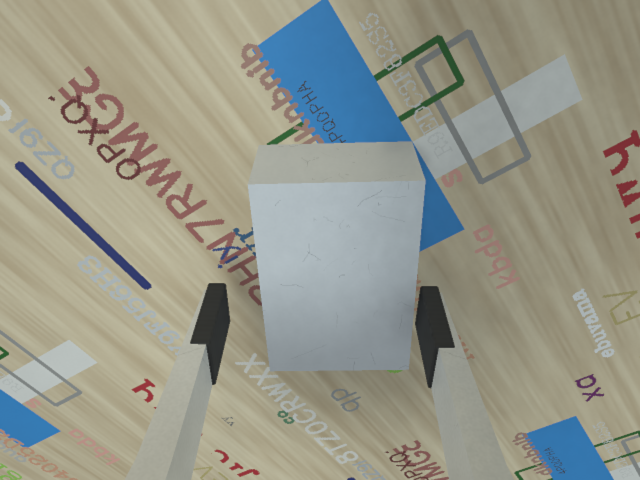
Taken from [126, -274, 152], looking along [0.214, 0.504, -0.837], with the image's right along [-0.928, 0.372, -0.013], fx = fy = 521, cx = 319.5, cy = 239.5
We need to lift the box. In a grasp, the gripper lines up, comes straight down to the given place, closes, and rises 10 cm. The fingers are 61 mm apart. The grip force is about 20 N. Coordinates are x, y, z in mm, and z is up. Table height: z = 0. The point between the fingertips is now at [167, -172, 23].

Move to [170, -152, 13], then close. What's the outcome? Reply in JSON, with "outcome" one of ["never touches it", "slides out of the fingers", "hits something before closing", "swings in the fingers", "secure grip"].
{"outcome": "secure grip"}

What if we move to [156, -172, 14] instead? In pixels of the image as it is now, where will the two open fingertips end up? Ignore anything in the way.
[262, 276] and [445, 279]

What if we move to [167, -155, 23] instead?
[252, 340] and [431, 343]

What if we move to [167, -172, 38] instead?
[220, 335] and [424, 338]
